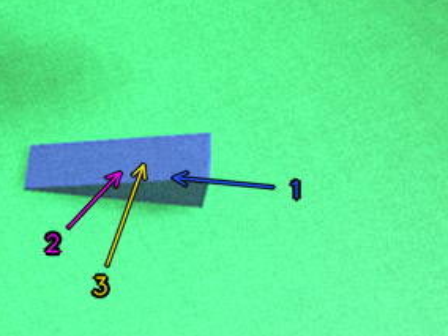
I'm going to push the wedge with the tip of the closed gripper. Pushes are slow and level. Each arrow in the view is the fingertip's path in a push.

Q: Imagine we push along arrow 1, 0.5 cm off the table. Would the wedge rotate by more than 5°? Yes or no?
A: No
